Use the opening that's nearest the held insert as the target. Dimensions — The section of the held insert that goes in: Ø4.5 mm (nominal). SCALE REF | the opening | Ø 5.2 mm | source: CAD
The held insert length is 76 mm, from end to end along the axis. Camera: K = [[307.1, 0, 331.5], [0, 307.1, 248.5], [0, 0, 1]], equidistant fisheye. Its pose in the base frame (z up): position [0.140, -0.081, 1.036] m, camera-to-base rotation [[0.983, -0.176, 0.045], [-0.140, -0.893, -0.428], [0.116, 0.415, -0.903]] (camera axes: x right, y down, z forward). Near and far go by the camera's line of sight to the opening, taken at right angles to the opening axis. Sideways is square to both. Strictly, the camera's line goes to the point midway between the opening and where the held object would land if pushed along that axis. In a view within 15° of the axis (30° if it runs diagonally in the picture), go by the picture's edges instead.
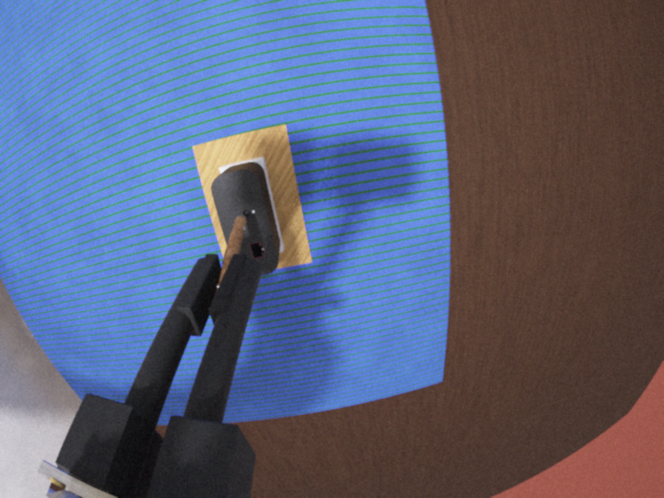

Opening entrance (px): [246, 213]
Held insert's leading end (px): [242, 216]
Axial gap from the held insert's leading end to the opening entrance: 16.9 mm
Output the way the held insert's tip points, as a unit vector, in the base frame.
[0.09, 0.27, -0.96]
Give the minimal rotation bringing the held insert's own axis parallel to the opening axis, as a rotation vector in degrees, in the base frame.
[-16, 5, 0]
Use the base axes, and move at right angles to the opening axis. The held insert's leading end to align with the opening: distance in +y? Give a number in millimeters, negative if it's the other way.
-2.8
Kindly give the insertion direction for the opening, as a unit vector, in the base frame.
[0.00, 0.00, -1.00]
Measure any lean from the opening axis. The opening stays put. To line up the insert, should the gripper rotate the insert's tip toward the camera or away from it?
Rotate the tip 15.5° away from the camera.
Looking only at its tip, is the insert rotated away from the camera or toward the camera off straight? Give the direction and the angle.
Toward the camera, 15.5°
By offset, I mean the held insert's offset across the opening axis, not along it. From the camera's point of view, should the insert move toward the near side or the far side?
Toward the far side.
